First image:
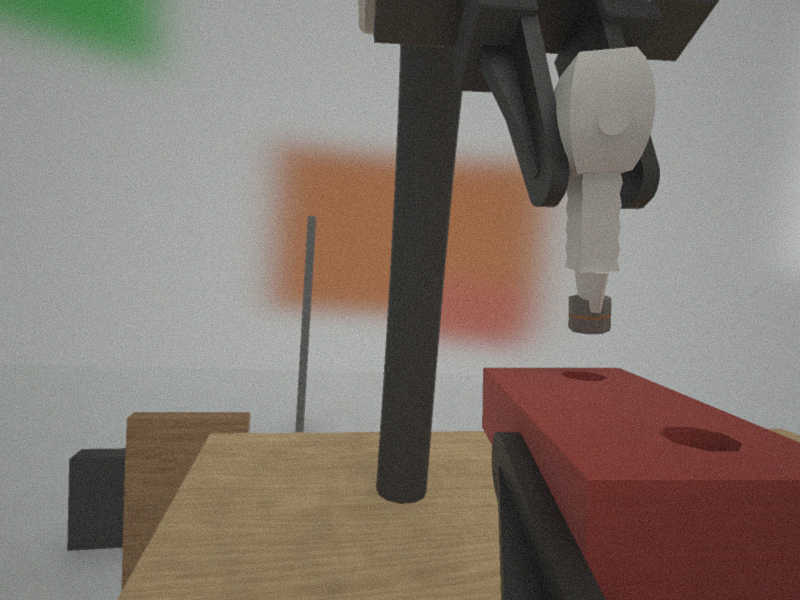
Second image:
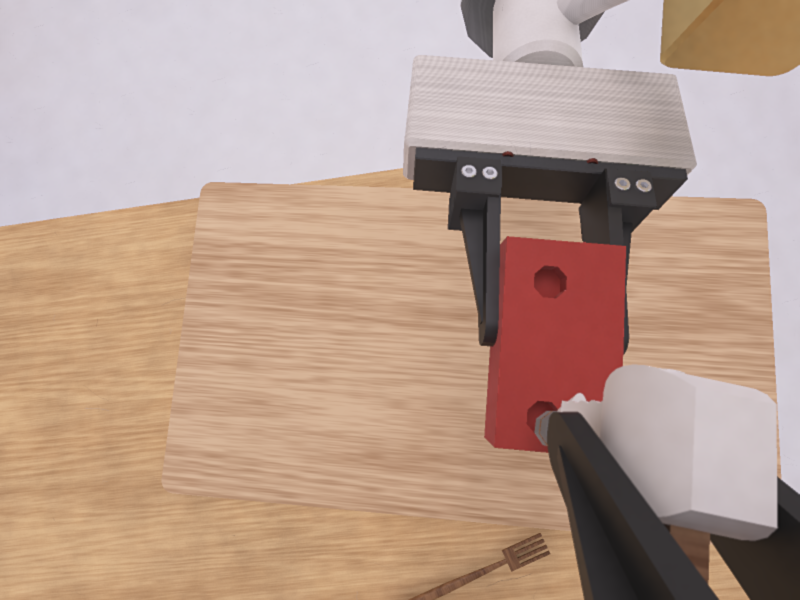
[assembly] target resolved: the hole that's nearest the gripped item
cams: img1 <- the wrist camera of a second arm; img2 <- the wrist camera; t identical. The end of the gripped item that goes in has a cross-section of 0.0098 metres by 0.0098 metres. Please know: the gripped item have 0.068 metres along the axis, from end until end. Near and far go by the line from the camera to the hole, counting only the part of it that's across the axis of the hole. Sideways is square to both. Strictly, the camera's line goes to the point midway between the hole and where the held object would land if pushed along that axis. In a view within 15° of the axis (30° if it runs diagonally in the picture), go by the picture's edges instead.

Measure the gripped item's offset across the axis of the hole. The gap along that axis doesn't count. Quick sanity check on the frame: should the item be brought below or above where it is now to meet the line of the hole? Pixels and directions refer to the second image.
Above
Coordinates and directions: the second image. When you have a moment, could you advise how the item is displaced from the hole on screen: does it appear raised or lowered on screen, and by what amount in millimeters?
Lowered, 2.0 mm
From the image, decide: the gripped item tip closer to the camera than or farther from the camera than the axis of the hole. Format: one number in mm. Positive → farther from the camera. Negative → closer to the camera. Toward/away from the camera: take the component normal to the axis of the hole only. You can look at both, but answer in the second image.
-1.2
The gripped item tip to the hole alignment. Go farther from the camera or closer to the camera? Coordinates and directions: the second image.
Farther
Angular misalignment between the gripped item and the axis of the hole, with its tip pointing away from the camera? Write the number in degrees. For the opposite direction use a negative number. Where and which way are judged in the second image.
-1
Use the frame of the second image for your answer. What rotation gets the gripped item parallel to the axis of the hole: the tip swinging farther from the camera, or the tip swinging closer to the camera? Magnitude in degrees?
1° farther
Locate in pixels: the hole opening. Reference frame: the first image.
(583, 375)
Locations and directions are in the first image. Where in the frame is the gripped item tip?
(588, 329)
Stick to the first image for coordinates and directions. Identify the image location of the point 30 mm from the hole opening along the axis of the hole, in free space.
(586, 264)
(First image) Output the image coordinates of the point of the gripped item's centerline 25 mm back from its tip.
(591, 237)
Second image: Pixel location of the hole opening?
(543, 418)
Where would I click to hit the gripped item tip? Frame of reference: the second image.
(550, 429)
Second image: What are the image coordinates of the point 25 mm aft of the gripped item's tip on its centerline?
(592, 434)
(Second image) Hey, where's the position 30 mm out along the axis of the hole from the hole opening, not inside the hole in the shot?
(581, 435)
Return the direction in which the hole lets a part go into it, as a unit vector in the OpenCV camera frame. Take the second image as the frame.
[0.01, 0.12, 0.99]
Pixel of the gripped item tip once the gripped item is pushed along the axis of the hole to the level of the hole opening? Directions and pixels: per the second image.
(538, 422)
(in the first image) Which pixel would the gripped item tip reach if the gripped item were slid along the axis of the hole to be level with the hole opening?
(587, 374)
